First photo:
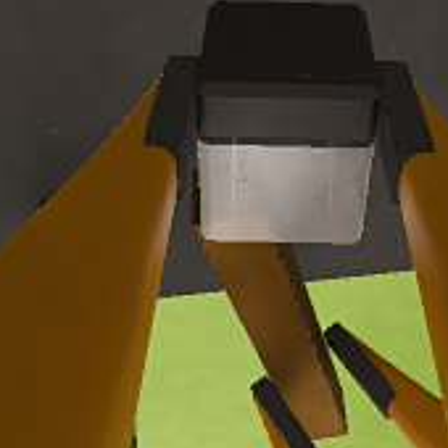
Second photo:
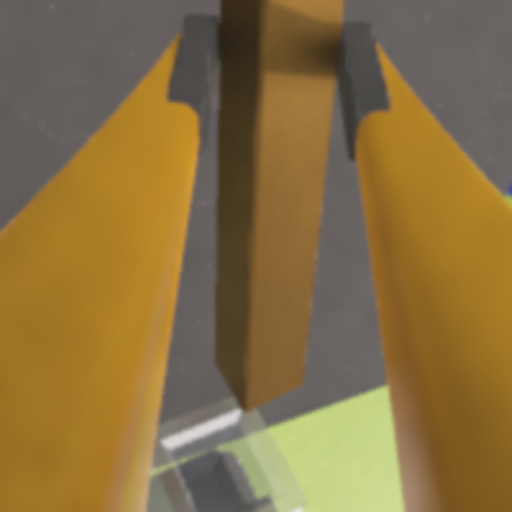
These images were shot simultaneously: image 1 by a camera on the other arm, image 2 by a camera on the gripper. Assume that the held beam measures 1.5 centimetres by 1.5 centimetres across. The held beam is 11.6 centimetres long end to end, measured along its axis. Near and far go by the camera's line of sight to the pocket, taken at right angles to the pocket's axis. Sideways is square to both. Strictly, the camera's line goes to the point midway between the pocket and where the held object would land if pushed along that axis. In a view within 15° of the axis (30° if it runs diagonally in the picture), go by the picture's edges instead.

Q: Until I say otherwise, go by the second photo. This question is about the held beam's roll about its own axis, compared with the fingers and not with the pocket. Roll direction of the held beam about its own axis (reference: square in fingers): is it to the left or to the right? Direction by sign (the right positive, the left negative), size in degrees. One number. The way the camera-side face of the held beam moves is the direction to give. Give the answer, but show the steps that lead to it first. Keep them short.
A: Across its tip, its midline runs from (227, 386) to (287, 358)
Square in the fingers, that would run from (224, 370) to (292, 372)
So it's rolled about 30° to the right
Answer: 30
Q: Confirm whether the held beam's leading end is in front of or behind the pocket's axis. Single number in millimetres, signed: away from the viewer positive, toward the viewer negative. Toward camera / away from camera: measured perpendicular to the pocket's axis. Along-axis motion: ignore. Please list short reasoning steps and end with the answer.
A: The second photo: tip at (258, 371), pocket at (224, 467)
The first photo: tip at (226, 190), pocket at (281, 186)
Let g be the gap along the axis, d the offset away from the second photo's camera, and s the offset to the right in the second photo
s ≈ -3.0 mm
In the second photo it looks 19.1 mm out along the axis: 0.56 g + 0.83 d + 0.01 s = 19.1
In the first photo it looks 1.4 mm out along the axis: 0.73 g - 0.37 d + 0.58 s = 1.4
Solving: g = 11.9 mm, d = 15.0 mm
Answer: 15.0
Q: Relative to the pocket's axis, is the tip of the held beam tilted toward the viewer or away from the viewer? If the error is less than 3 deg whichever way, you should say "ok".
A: away
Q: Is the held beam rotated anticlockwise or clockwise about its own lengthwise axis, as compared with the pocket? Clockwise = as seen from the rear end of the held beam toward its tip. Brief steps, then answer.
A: Across its tip, its midline runs from (227, 386) to (287, 358)
Matched to the pocket, that would run from (228, 387) to (286, 356)
So it's rolled about 3° clockwise
Answer: clockwise
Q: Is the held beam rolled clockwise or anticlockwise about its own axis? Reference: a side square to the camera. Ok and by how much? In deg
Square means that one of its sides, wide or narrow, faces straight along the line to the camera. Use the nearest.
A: anticlockwise, 31 deg
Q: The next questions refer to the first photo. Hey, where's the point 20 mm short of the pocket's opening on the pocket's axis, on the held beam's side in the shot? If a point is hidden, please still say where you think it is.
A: (278, 259)
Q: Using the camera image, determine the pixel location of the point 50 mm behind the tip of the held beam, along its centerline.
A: (277, 310)
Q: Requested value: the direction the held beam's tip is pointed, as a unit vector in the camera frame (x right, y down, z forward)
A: [-0.21, -0.70, -0.69]
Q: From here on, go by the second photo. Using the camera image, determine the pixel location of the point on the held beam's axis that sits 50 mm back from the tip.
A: (269, 194)
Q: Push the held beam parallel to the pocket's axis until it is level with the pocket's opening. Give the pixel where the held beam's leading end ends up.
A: (241, 404)
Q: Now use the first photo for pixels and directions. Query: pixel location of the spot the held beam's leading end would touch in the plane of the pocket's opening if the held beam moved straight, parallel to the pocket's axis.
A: (226, 145)
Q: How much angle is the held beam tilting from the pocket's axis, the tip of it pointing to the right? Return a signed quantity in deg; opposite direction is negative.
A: -14
